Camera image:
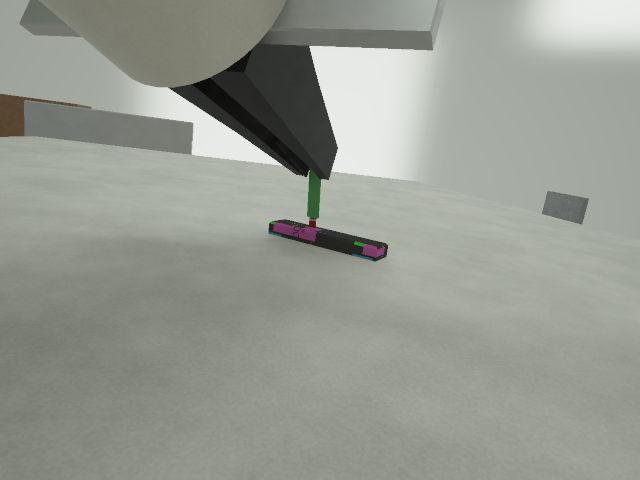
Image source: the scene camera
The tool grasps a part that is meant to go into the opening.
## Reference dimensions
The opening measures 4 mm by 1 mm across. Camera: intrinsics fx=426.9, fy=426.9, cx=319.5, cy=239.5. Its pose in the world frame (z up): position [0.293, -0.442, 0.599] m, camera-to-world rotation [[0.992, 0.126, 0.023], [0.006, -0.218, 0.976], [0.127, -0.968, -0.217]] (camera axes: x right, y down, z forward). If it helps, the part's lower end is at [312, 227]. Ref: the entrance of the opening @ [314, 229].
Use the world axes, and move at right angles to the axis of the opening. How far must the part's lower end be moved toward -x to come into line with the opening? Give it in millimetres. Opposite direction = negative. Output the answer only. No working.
-1.1

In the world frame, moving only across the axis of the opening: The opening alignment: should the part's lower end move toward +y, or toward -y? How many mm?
Can't tell exactly from this view: somewhere between 9.0 mm -y and 3.0 mm +y. A closer look or another angle would help.

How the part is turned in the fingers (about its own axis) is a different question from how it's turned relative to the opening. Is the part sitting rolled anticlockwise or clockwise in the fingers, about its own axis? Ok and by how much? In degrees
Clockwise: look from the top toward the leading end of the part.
Unclear from this view: probably between 48° clockwise and 16° anticlockwise. I'd look again from closer, or from another side.

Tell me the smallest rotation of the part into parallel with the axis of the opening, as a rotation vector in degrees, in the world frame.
[-11, 4, 0]

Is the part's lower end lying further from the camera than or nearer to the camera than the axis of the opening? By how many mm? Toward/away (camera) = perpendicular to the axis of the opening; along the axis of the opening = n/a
Unclear from this view: probably between 2.0 mm nearer and 9.0 mm further. I'd look again from closer, or from another side.

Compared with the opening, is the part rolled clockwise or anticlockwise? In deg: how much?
Can't tell exactly from this view: somewhere between 31° clockwise and 33° anticlockwise. A closer look or another angle would help.

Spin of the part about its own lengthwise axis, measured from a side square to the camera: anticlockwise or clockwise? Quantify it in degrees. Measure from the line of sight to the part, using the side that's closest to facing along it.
Unclear from this view: probably between 68° clockwise and 3° clockwise. I'd look again from closer, or from another side.

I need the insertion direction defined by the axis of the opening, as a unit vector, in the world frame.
[0.00, 0.00, -1.00]

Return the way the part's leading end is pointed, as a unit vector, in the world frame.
[0.06, 0.19, -0.98]
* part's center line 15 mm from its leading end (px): [313, 200]
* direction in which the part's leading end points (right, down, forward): [-0.06, 0.92, 0.40]
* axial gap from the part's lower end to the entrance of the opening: 0.8 mm
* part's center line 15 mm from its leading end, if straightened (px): [315, 199]
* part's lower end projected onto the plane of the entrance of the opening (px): [312, 228]
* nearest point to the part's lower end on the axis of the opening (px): [314, 227]
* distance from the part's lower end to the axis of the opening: 1.3 mm
